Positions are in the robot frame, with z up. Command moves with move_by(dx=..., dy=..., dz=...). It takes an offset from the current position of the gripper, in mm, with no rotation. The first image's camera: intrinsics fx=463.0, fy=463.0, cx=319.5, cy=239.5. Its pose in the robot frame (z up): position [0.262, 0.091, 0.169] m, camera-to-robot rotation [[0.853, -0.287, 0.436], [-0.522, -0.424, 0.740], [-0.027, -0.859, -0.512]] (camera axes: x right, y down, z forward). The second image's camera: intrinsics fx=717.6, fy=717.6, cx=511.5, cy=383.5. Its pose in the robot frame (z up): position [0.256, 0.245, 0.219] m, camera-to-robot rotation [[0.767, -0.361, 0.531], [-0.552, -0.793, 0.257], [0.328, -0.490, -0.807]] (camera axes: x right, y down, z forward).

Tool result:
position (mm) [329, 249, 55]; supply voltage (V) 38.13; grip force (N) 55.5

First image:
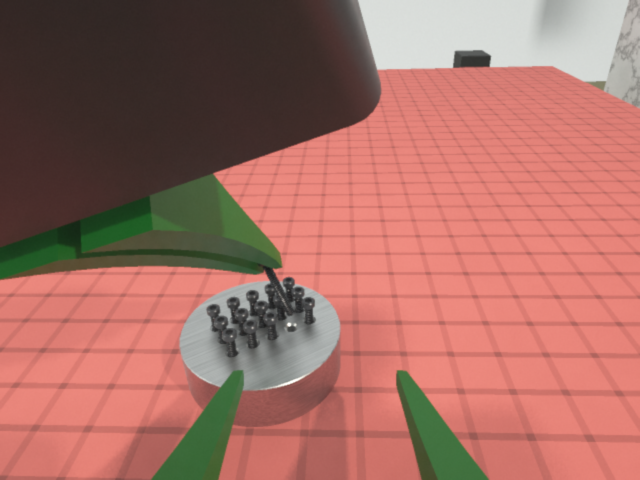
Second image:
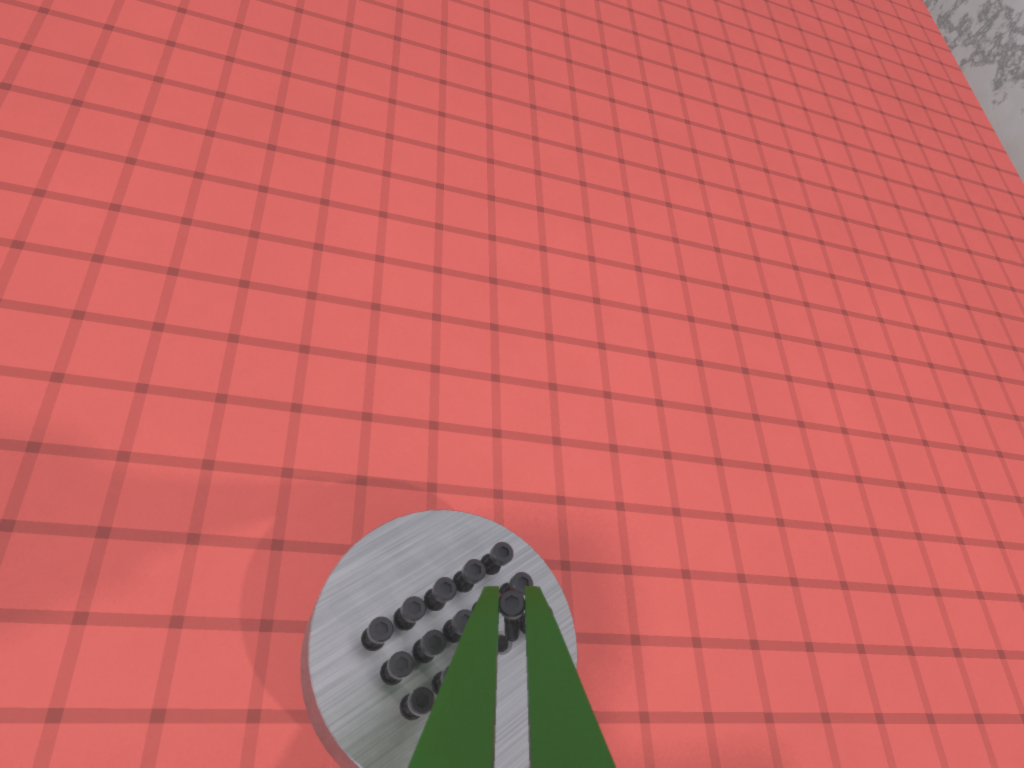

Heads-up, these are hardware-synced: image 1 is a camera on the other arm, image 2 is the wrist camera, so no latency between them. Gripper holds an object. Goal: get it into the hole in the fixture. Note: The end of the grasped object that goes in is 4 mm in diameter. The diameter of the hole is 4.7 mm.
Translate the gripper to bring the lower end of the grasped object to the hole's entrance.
move_by(dx=-1, dy=0, dz=-8)
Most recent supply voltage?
38.13 V
